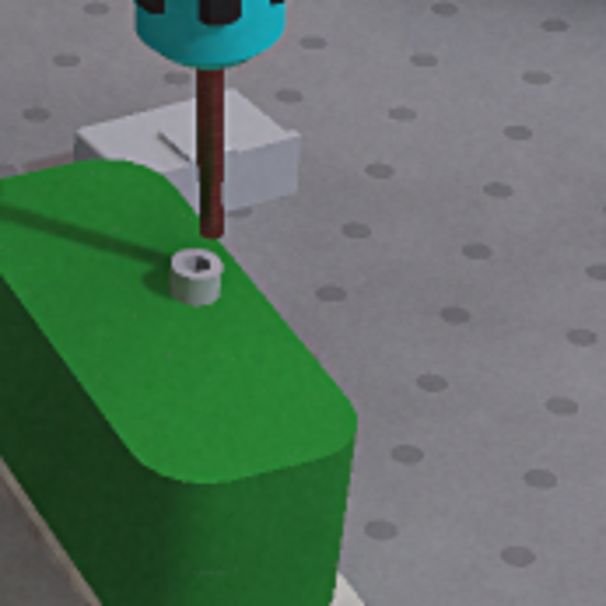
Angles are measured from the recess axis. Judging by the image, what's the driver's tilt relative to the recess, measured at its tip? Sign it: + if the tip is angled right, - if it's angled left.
5°
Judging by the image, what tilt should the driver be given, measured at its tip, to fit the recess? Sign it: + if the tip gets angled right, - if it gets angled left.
-5°
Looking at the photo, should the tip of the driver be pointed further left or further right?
It should be pointed further left.
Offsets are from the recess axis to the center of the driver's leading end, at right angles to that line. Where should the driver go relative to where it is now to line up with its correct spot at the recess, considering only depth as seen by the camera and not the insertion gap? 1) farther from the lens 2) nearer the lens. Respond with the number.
2
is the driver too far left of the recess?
no
